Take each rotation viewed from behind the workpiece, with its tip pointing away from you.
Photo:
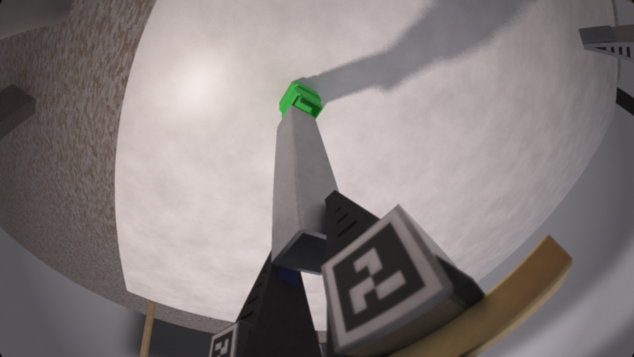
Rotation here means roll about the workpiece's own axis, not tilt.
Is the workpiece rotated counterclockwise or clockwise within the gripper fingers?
Counterclockwise
